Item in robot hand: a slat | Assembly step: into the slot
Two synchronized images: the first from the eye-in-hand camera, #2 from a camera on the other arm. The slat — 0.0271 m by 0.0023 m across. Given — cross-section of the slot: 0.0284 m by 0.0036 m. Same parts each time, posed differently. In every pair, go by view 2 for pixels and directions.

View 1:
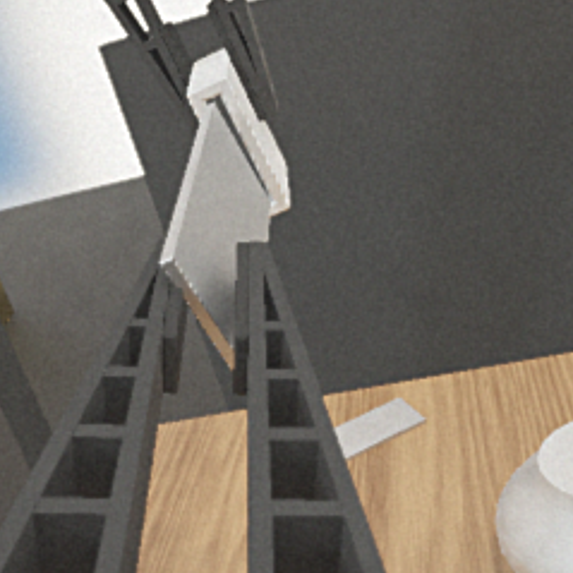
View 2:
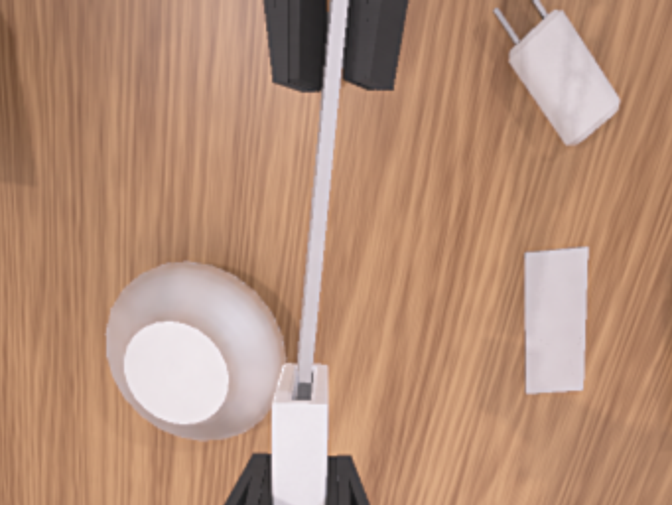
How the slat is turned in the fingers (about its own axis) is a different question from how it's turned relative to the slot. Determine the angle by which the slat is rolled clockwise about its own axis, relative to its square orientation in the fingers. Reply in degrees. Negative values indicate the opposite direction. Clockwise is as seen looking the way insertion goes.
-30

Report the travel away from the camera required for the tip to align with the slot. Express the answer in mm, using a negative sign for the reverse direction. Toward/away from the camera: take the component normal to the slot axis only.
1

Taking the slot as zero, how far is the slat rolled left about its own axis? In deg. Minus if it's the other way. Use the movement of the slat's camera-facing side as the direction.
-2

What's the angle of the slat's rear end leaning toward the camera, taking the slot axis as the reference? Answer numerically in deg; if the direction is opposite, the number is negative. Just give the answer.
-1

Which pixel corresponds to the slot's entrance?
[303, 381]

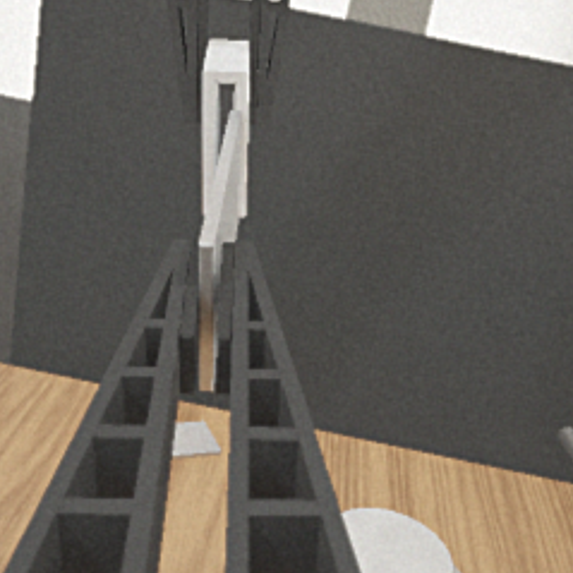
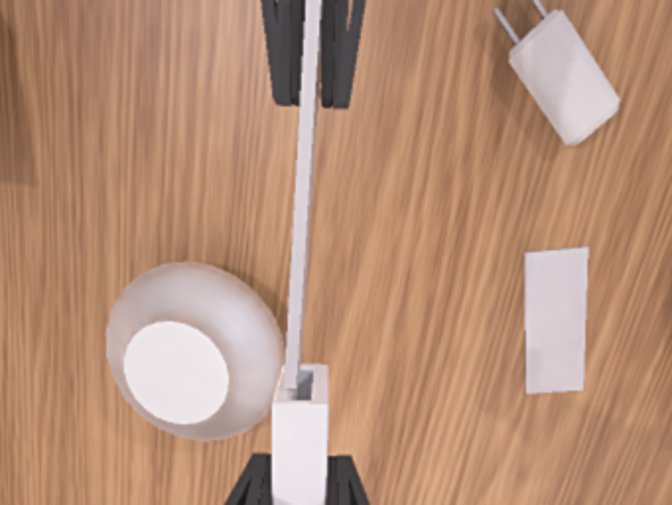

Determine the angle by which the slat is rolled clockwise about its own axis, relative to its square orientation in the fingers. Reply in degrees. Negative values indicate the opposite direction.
0

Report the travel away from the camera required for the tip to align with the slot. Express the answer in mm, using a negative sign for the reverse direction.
-5

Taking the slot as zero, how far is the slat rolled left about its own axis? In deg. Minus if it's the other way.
0

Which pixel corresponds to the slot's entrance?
[303, 381]

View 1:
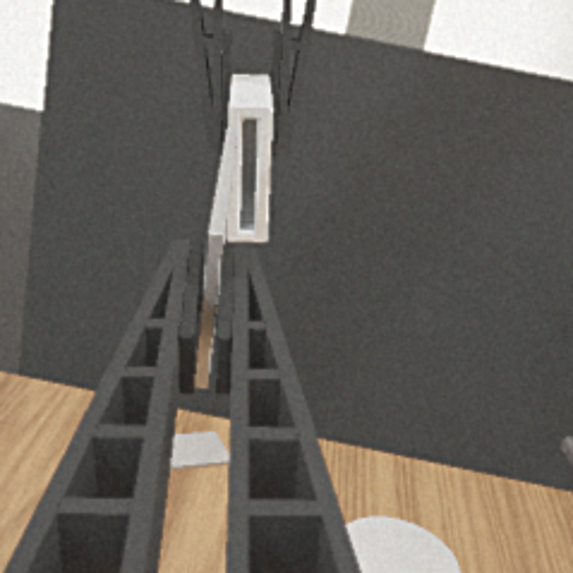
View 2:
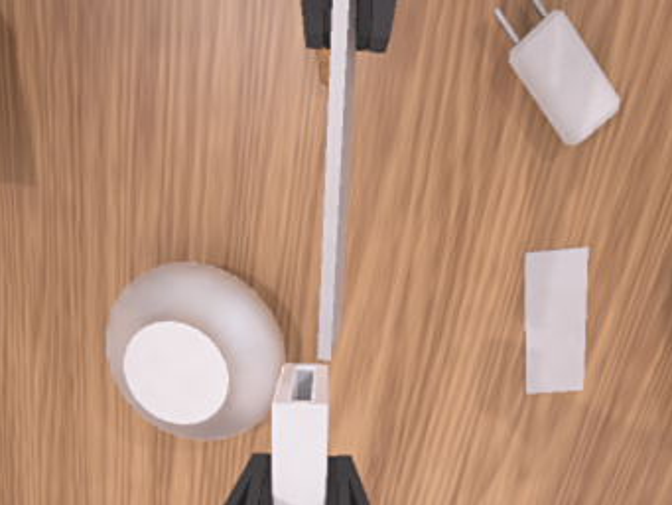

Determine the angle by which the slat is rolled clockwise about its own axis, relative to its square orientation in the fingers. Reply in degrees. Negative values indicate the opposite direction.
5

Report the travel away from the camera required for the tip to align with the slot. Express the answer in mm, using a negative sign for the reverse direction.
1

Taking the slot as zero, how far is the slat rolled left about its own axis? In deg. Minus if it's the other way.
5

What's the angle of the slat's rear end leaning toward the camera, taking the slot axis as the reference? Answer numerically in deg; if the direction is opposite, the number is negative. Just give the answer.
4

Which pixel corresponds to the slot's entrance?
[303, 381]

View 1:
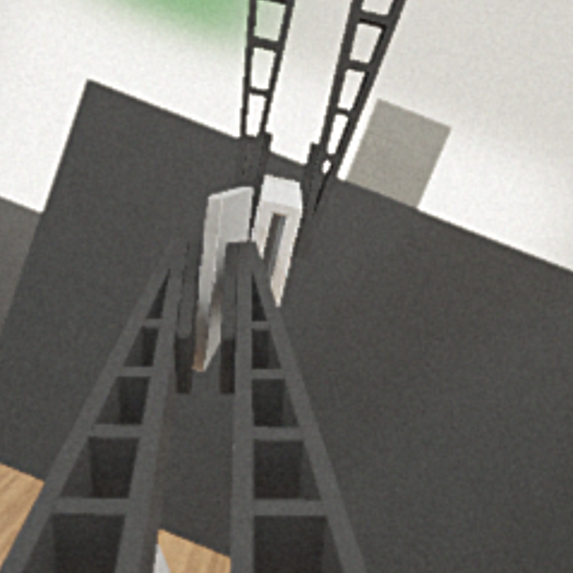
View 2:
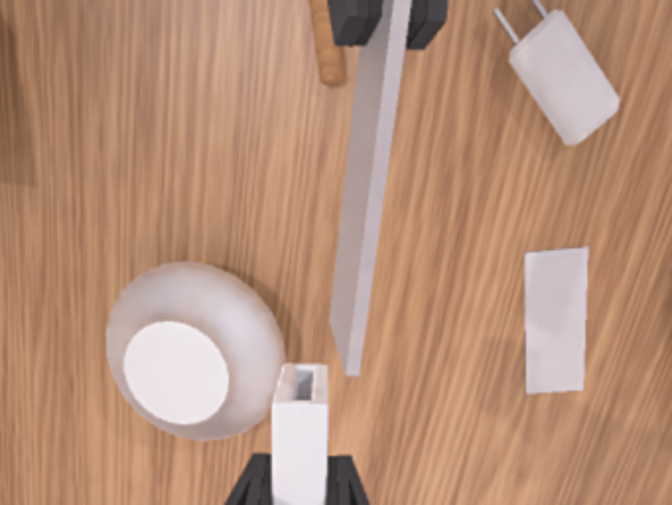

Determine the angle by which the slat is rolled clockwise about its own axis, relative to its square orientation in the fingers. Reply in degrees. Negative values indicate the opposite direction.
5

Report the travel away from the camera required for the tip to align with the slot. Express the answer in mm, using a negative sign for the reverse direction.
7

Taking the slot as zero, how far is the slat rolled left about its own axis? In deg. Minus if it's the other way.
-7

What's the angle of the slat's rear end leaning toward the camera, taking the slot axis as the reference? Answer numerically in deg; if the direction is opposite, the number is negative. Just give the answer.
10

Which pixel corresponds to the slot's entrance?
[303, 381]

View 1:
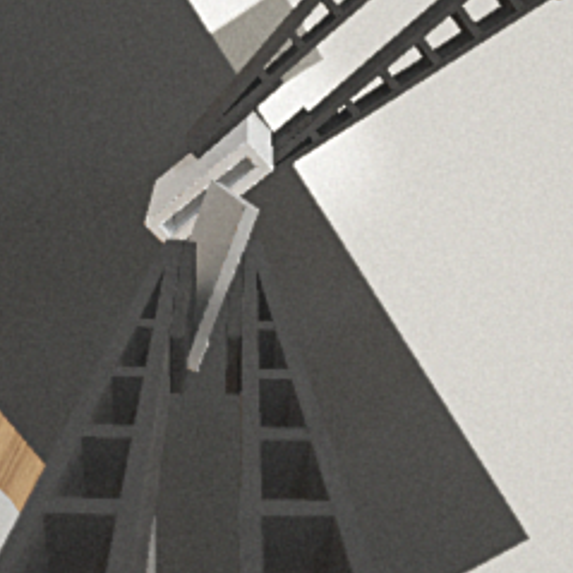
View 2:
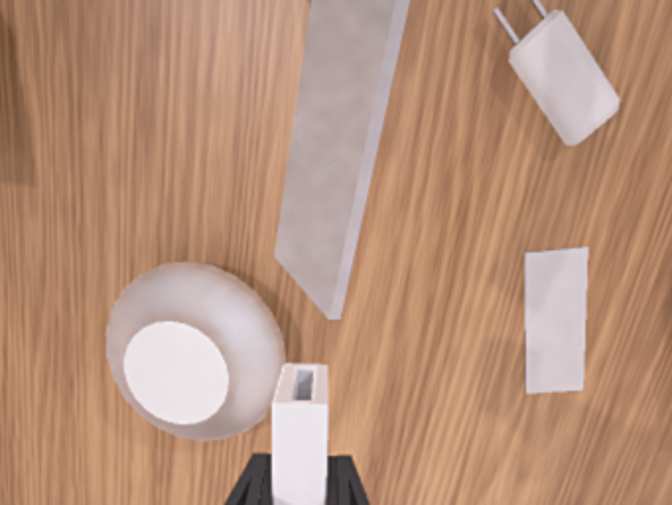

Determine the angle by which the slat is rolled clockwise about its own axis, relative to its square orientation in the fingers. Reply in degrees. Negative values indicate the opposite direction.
19

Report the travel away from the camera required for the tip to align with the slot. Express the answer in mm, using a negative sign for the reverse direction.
-3

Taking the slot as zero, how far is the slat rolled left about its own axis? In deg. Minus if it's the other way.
-27

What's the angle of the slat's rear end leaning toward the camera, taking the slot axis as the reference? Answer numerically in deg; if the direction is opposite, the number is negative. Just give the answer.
18

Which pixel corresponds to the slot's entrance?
[303, 381]

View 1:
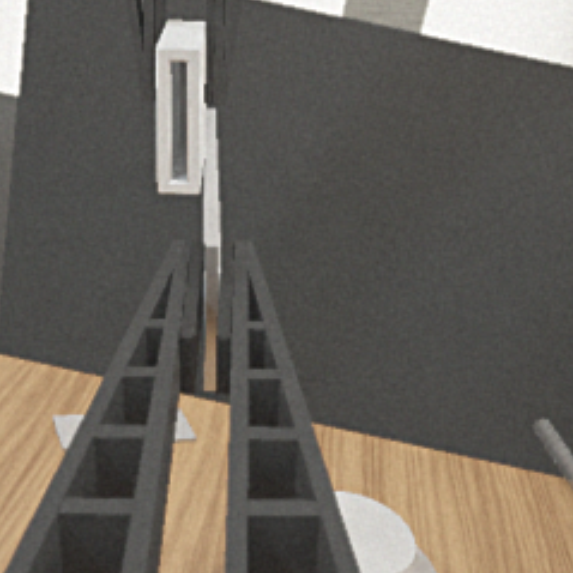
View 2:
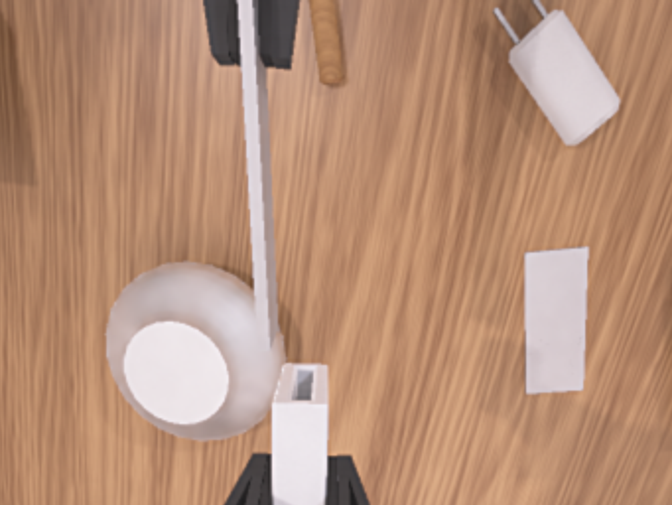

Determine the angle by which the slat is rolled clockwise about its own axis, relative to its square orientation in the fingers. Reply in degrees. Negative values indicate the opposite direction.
0

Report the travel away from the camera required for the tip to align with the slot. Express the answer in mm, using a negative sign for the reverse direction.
-8

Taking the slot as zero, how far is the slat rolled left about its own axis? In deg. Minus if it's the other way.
-1

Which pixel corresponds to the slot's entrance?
[303, 381]
